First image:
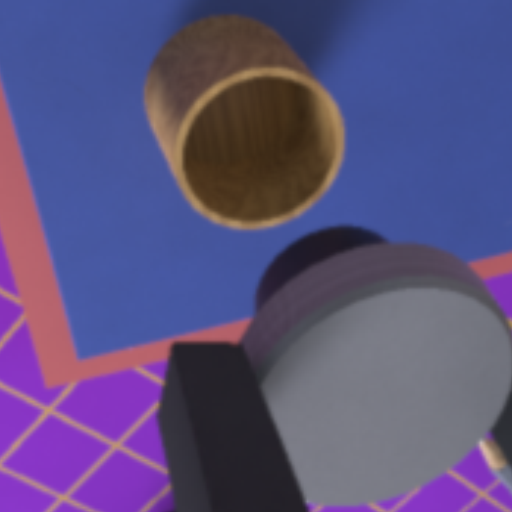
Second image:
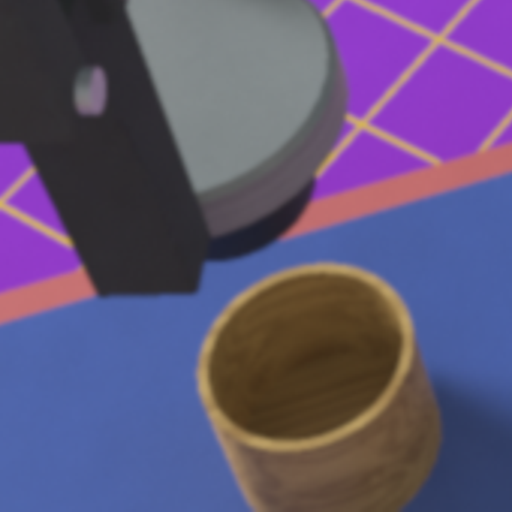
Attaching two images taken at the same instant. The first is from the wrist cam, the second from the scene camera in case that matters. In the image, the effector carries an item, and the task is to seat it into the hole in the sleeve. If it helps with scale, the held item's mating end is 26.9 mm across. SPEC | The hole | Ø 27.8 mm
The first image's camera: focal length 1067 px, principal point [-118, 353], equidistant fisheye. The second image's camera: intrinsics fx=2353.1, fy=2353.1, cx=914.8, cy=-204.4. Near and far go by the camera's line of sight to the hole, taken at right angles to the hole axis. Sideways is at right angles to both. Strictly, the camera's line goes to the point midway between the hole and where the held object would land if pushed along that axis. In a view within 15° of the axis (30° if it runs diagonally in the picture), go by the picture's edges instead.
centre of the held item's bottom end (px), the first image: [329, 293]
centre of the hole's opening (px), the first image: [261, 151]
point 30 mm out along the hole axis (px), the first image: [317, 245]
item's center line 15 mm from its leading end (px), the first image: [364, 362]
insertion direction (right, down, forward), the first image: [0.02, -0.61, 0.80]
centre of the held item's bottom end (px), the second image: [231, 190]
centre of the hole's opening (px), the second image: [305, 354]
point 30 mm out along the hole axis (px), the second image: [261, 235]
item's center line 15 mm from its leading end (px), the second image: [201, 121]
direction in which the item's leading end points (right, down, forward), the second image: [0.04, 0.70, 0.71]
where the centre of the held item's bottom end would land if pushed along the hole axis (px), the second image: [291, 350]
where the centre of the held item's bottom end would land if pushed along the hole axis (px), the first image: [254, 162]
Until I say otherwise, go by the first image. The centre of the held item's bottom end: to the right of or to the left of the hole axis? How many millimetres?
left, 1.9 mm
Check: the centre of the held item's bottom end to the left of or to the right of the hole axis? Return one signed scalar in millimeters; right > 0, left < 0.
-1.9
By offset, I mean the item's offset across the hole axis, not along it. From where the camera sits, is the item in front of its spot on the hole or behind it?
behind
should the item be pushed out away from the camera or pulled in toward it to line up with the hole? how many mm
pulled in toward the camera, 1.2 mm
